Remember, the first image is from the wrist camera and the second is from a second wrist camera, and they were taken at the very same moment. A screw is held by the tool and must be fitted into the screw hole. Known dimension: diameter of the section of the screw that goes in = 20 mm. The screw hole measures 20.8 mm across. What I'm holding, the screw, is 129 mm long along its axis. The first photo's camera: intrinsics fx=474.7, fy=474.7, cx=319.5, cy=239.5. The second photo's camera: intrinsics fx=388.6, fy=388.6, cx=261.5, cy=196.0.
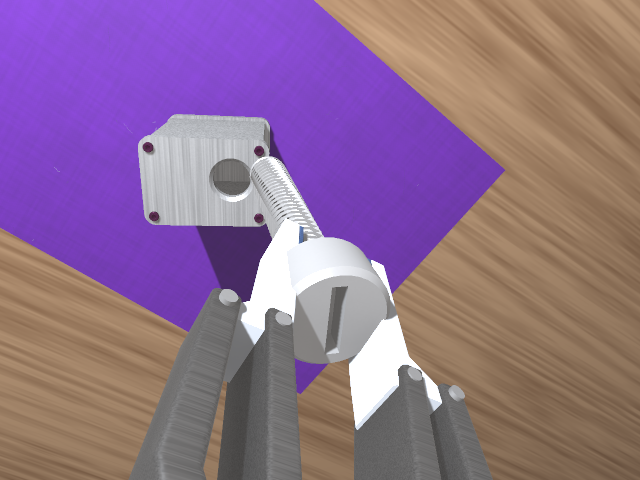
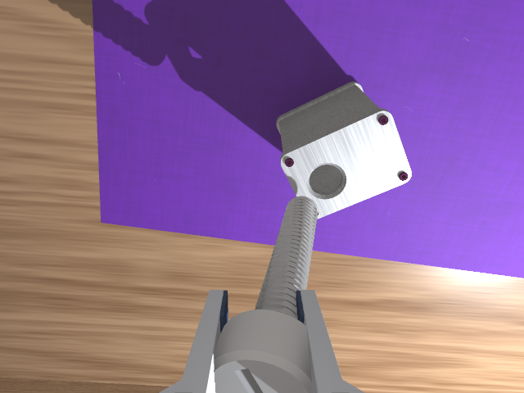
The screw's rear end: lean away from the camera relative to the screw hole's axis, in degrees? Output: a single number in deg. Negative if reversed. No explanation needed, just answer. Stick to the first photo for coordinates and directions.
4.1
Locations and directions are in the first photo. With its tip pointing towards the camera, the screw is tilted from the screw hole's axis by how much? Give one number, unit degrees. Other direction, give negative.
4.1
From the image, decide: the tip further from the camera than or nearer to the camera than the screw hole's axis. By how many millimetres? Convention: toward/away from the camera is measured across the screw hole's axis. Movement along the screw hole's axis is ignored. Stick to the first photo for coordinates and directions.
Nearer, 10 mm
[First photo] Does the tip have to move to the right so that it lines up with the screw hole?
No
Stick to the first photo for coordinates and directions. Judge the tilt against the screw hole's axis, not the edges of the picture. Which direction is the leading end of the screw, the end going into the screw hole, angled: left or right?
left
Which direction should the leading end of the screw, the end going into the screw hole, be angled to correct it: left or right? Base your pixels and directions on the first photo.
right
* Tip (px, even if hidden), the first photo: (267, 173)
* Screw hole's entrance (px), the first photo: (231, 180)
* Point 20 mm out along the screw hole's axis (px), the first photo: (228, 190)
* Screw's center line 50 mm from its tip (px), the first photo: (285, 212)
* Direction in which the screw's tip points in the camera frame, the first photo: [-0.26, -0.48, 0.84]
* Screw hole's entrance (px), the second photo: (326, 181)
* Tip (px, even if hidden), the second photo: (302, 209)
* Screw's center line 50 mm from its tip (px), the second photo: (291, 256)
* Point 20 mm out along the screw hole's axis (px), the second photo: (331, 196)
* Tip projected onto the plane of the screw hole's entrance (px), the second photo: (301, 203)
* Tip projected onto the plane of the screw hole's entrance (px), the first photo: (267, 169)
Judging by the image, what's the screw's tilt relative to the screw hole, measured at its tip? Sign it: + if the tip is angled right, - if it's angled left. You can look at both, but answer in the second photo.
10.8°
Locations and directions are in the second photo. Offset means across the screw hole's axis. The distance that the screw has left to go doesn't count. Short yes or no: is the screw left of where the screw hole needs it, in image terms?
Yes
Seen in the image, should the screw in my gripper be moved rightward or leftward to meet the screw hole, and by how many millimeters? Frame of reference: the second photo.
Rightward, 18 mm
